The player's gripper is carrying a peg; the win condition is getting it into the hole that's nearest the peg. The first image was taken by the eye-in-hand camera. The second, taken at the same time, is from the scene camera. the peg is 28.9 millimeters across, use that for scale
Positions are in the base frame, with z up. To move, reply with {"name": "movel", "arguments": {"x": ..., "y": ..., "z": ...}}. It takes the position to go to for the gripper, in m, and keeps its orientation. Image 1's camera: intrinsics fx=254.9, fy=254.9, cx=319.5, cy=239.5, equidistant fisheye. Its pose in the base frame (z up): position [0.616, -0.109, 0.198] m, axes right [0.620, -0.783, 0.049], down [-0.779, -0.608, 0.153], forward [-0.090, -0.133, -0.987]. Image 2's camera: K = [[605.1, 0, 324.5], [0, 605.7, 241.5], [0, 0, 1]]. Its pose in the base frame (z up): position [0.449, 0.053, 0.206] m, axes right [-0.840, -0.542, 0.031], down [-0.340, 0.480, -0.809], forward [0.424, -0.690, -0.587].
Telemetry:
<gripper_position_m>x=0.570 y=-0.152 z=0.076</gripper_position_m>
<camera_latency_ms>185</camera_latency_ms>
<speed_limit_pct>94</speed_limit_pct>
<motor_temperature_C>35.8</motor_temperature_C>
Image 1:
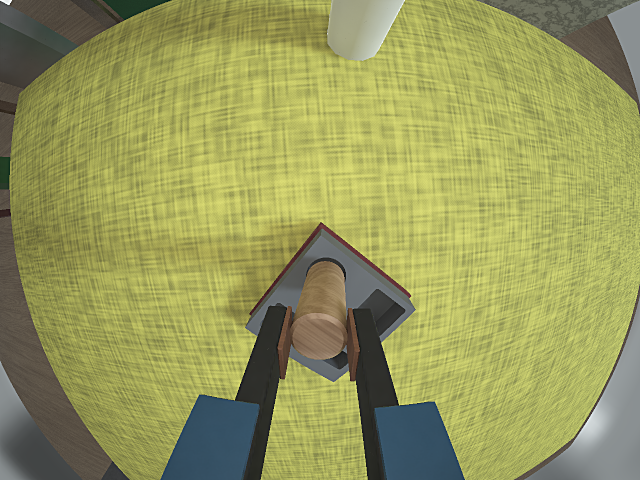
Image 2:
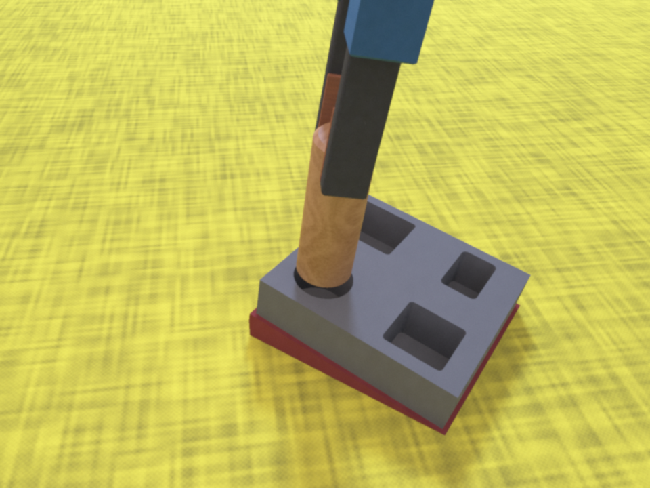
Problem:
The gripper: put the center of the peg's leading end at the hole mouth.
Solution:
{"name": "movel", "arguments": {"x": 0.570, "y": -0.153, "z": 0.071}}
